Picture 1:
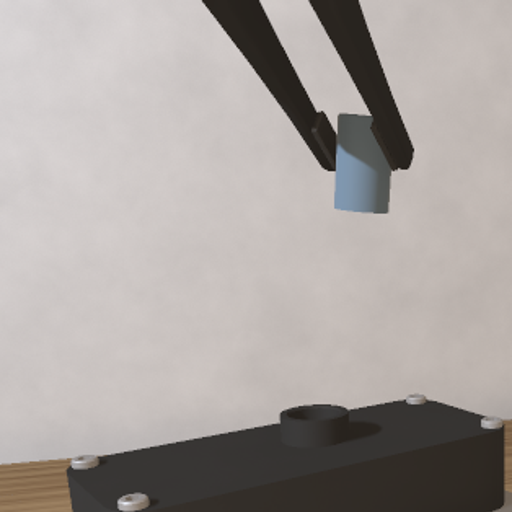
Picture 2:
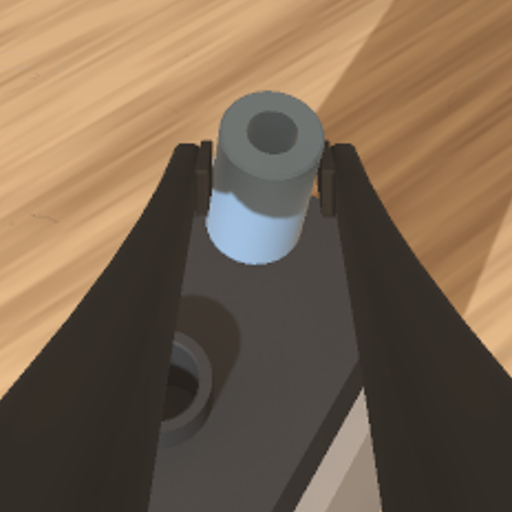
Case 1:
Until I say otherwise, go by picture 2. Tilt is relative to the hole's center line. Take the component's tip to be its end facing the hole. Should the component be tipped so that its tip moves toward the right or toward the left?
Its tip should move toward the right.
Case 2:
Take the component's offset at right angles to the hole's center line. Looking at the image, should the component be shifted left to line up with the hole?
Yes
